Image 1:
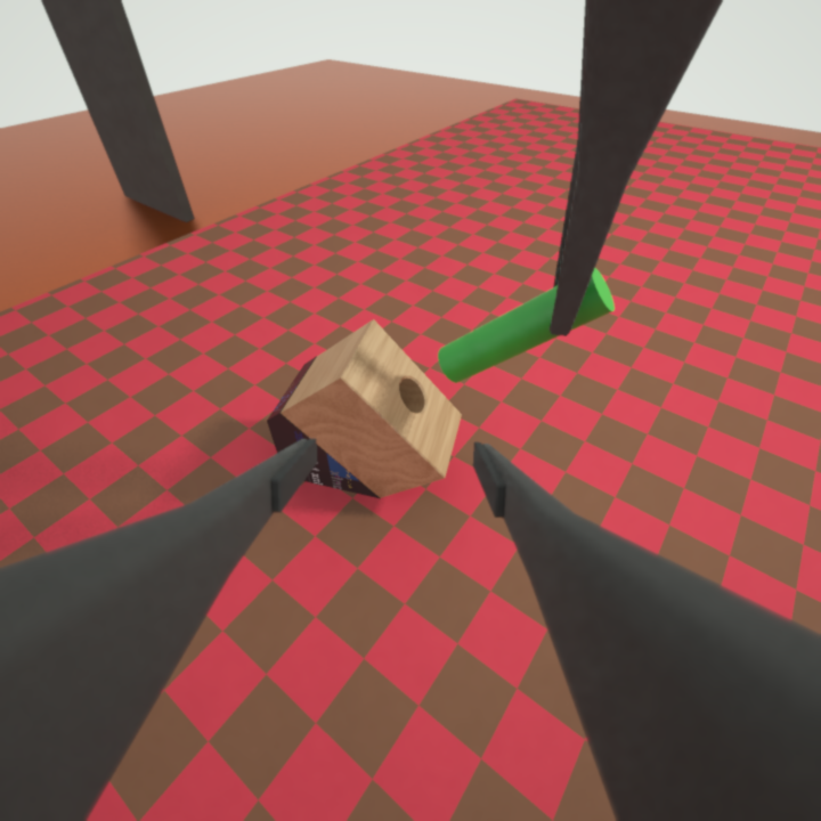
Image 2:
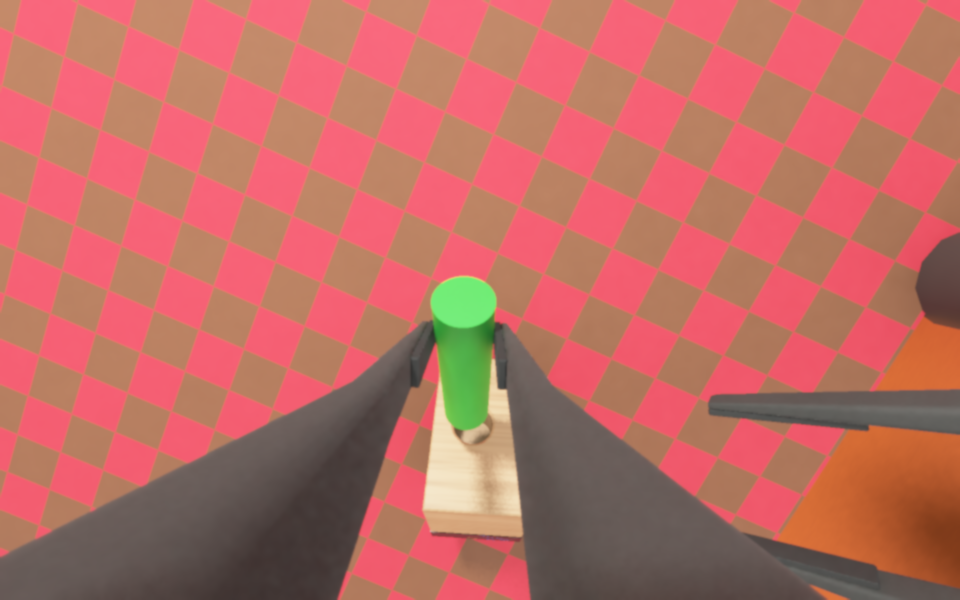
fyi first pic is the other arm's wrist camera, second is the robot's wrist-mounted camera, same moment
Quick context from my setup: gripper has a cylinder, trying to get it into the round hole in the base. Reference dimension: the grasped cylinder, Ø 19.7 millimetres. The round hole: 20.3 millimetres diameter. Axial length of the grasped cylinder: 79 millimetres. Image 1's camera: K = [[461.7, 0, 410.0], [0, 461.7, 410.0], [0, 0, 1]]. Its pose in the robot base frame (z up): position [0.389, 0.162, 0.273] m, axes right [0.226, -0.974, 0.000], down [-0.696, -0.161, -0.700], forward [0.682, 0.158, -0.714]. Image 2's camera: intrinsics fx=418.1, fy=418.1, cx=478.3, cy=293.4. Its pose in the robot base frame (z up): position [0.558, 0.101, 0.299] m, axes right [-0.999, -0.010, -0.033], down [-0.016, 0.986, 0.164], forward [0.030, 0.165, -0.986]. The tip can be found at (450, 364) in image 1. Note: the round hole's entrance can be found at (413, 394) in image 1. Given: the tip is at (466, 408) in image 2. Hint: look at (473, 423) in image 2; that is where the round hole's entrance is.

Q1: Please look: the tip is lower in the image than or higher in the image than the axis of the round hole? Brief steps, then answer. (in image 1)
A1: Tip at (450, 364), round hole at (413, 394)
Gap along the axis ≈ 29.1 mm
Pushed straight in, it lands at (409, 385)
Its miss has a component of 10.6 px up in the image
Scale that way ≈ 1.85 px/mm
Offset = 10.6 / 1.85 = 5.7 mm
Final answer: Higher

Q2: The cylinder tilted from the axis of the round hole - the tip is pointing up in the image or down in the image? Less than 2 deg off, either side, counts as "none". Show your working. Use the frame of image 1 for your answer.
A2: Tip at (450, 364)
50 mm back along its center line: (539, 320)
If it were straight, that would be at (539, 320)
The difference has a component of 0.0 px up in the image
At about 2.29 px/mm, that's 0.0 / 2.29 = 0.0 mm
Its tail end leans asin(0.0 / 50) = 0° that way
Final answer: none

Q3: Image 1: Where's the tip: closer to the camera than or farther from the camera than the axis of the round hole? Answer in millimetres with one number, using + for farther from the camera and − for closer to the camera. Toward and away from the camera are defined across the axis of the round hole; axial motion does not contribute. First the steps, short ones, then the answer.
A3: Image 1: tip at (450, 364), round hole at (413, 394)
Image 2: tip at (466, 408), round hole at (473, 423)
Let g be the gap along the axis, d the offset away from image 1's camera, and s the offset downward in image 1
s ≈ -5.7 mm
In image 1 it looks 23.3 mm out along the axis: 0.81 g + 0.59 d + 0.01 s = 23.3
In image 2 it looks -3.0 mm across the axis (right is positive): -0.85 d + 0.53 s = -3.0
Solving: g = 28.9 mm, d = 0.0 mm
Final answer: 0.0
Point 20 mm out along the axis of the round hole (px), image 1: (441, 381)
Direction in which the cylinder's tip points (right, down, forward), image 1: [-0.72, 0.33, 0.61]
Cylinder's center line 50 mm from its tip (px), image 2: (464, 350)
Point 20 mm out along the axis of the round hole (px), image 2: (473, 406)
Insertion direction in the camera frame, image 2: [-0.01, 0.63, 0.78]
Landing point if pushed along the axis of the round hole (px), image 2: (467, 432)

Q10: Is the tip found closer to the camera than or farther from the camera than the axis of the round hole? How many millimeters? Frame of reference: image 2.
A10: Closer, 4.9 mm

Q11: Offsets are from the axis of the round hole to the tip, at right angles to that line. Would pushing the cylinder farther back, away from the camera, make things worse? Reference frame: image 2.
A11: No
